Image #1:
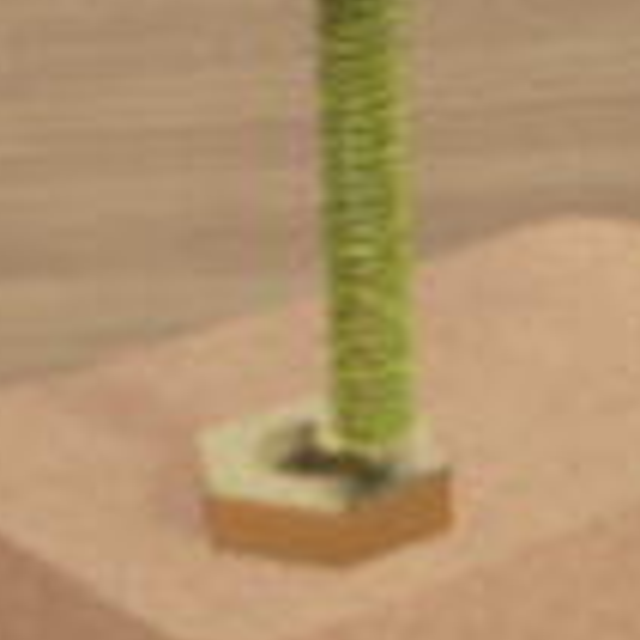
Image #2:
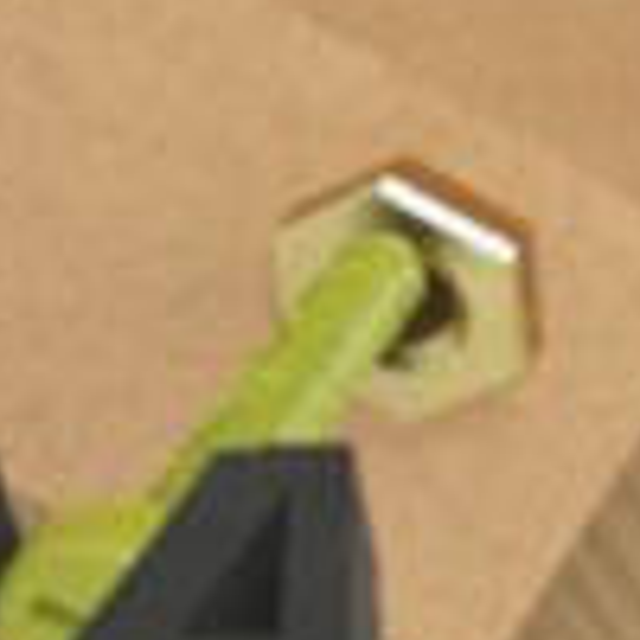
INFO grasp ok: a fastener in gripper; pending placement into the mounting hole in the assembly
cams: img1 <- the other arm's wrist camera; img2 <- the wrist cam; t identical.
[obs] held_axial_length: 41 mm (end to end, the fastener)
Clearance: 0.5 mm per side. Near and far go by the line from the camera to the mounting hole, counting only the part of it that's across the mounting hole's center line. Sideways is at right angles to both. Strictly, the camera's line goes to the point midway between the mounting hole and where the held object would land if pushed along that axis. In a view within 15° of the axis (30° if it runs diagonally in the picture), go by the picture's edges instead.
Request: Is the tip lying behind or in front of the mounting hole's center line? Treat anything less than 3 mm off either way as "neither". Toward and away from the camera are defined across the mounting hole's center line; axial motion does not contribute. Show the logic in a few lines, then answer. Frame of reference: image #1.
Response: Image #1: tip at (372, 433), mounting hole at (322, 448)
Image #2: tip at (379, 270), mounting hole at (396, 309)
Let g be the gap along the axis, d the offset away from image #1's camera, and s the offset to the right in image #1
s ≈ 3.4 mm
In image #1 it looks 0.8 mm out along the axis: 0.91 g + 0.41 d = 0.8
In image #2 it looks -2.3 mm across the axis (right is positive): -0.53 d - 0.85 s = -2.3
Solving: g = 1.4 mm, d = -1.1 mm
Answer: neither
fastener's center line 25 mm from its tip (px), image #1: (358, 69)
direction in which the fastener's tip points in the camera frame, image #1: [0.04, 0.89, 0.45]
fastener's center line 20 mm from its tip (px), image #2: (264, 427)
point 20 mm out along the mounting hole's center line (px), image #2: (283, 468)
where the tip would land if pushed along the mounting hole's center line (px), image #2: (387, 261)
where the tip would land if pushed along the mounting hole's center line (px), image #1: (373, 453)
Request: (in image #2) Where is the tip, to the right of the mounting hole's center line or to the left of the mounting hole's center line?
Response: left
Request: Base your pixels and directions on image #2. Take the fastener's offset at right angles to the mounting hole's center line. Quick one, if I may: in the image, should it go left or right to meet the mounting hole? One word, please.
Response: right
